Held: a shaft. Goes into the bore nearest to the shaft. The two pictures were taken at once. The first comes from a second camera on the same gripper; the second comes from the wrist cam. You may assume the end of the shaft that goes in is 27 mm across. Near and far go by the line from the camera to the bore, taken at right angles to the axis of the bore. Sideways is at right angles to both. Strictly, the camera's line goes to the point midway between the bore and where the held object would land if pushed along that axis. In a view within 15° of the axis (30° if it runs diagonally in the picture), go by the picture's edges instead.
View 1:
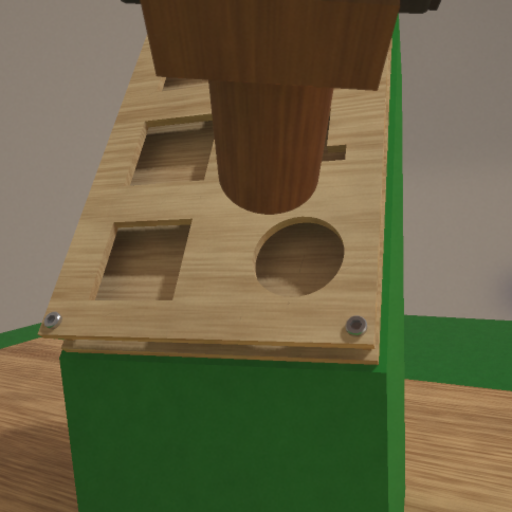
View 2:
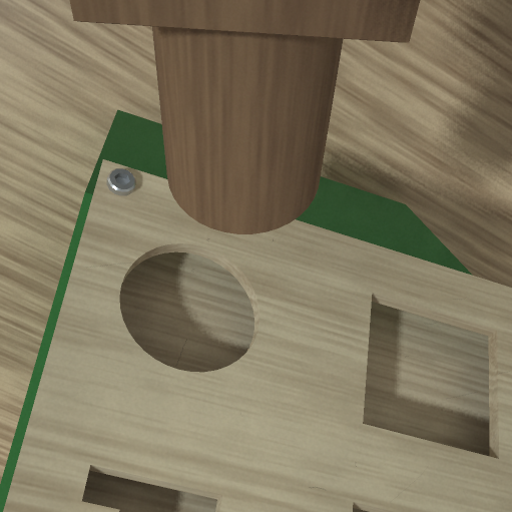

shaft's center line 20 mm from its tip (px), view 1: x=270, y=123
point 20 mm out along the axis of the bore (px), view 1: x=283, y=221
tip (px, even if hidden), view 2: x=243, y=179
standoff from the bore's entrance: 0.0438 m
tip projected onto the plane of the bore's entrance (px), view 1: x=301, y=260
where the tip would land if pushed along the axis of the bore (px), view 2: x=185, y=294
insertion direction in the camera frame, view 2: [-0.30, 0.40, 0.87]
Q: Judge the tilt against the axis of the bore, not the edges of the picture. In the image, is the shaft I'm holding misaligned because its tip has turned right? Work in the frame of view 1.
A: No
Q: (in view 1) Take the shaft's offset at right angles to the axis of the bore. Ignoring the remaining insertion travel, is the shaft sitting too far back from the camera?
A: No.
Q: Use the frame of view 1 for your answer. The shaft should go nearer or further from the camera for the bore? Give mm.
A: Further, 2.9 mm.
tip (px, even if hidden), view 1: x=268, y=178
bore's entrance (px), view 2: x=191, y=305
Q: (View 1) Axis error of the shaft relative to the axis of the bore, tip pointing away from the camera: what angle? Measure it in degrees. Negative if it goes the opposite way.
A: 7
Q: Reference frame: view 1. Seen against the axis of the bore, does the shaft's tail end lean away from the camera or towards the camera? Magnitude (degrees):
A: 7° towards
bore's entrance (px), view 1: x=297, y=255
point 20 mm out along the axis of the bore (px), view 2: x=215, y=260
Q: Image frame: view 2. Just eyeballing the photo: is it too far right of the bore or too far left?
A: It's too far left.
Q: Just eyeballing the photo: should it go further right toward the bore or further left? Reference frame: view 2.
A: It should go further right.
